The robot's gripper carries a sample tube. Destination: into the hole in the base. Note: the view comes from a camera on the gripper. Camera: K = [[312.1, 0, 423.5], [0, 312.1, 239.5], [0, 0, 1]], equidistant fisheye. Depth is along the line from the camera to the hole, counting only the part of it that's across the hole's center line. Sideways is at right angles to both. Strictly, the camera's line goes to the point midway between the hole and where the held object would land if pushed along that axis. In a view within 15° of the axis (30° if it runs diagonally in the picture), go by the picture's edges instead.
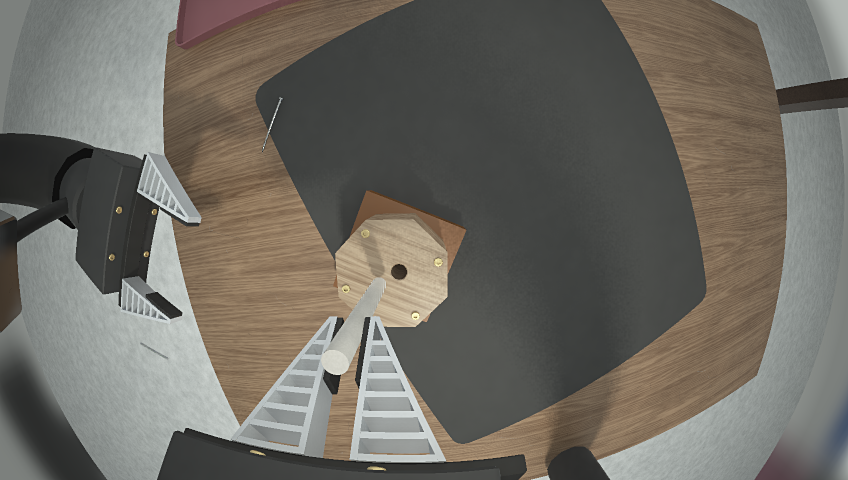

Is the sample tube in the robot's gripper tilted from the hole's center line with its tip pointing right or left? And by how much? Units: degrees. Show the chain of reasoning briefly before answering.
Tip at [379, 284]
50 mm back along its center line: [364, 310]
If it were straight, that would be at [365, 315]
The difference has a component of 2.5 px left
At about 2.09 px/mm, that's 2.5 / 2.09 = 1.2 mm
Its back end leans asin(1.2 / 50) = 1° that way, so its tip points right
=> 1 deg right

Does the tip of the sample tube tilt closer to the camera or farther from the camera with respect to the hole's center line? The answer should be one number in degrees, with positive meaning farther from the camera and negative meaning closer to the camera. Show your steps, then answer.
If it were straight, the sample tube would be seen about 19° from end-on
It's seen about 17° from end-on
Its back end leans 19 - 17 = 2° closer to the camera, so its tip points farther from the camera
=> 2

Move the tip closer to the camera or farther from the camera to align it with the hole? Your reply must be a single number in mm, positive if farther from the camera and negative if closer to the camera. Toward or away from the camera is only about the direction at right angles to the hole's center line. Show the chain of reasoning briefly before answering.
Tip at [379, 284], hole at [398, 272]
Gap along the axis ≈ 10.6 mm
Pushed straight in, it lands at [381, 279]
Its miss has a component of 12.7 px farther from the camera
Scale that way ≈ 1.44 px/mm
Offset = 12.7 / 1.44 = 8.8 mm
=> -8.8

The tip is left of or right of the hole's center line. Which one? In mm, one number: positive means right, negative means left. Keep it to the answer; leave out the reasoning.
-9.0

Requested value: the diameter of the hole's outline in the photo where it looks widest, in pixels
16

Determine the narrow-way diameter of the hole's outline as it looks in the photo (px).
15

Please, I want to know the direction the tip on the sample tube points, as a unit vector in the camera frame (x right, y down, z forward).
[0.01, -0.11, 0.99]

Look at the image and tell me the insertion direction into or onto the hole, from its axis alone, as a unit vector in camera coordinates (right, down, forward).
[0.00, -0.16, 0.99]
